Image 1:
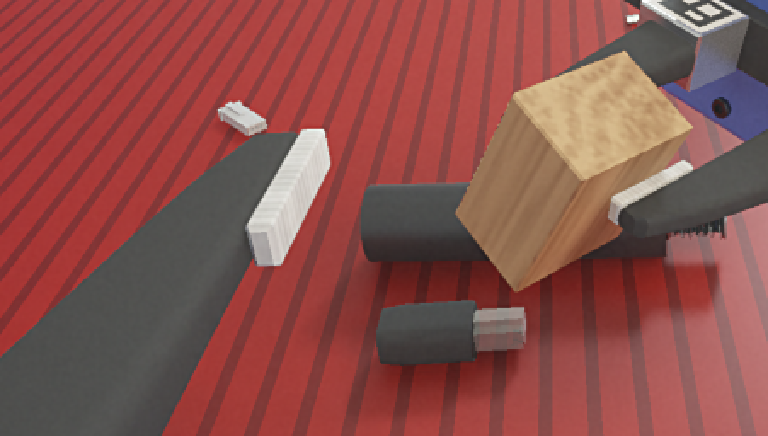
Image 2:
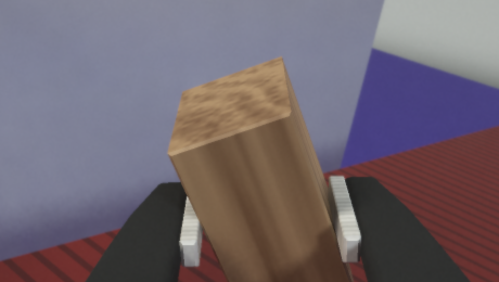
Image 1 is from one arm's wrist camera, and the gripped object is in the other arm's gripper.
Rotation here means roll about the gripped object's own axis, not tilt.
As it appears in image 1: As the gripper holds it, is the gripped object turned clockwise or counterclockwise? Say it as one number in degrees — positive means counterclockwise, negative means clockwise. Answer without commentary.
-18
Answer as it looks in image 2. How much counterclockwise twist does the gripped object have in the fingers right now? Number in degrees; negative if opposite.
18
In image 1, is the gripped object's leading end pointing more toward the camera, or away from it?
toward
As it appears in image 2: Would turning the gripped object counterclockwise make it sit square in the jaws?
no
